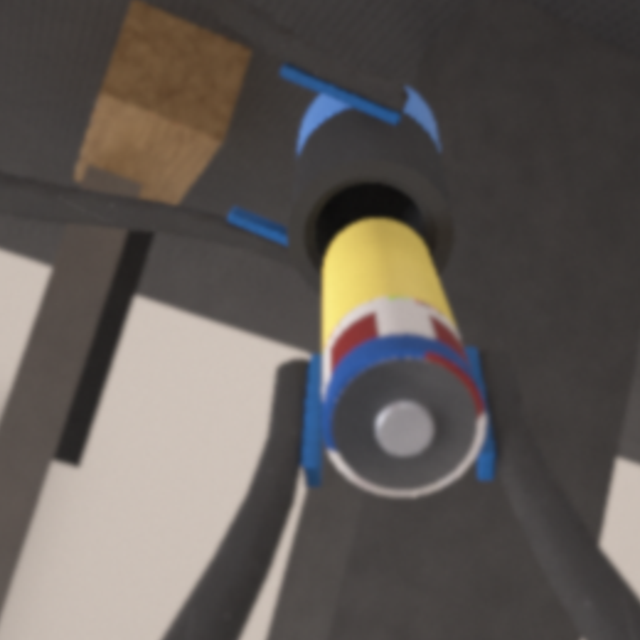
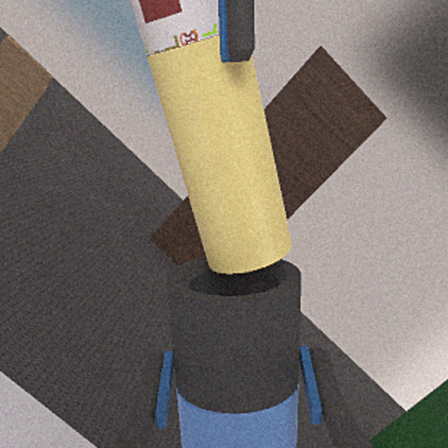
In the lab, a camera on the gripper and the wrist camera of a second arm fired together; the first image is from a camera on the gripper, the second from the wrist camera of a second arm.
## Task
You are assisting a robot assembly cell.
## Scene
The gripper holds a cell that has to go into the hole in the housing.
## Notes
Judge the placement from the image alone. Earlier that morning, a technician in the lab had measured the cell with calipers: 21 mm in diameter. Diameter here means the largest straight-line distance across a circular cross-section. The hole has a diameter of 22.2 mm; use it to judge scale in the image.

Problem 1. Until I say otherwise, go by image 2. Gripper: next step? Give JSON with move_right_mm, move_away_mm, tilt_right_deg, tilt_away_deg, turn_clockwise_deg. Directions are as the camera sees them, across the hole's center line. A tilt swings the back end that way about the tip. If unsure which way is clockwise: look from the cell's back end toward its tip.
{"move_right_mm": -4.2, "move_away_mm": -3.3, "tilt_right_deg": 12, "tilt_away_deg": 3, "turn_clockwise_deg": 0}
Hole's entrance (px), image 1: x=370, y=238
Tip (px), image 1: x=377, y=270
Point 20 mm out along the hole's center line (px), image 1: x=371, y=289
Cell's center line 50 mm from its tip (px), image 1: x=394, y=367
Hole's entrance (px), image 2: x=233, y=275
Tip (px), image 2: x=250, y=255
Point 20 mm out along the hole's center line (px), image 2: x=230, y=192
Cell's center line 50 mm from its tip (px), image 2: x=193, y=30
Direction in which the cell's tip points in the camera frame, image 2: [0.26, 0.83, 0.49]
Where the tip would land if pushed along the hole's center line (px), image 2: x=250, y=269
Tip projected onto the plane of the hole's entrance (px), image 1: x=377, y=261
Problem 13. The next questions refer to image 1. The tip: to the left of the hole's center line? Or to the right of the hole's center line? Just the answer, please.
Right
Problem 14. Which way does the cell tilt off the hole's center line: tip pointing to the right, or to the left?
Left
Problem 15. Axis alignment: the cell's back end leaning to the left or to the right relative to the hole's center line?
Right
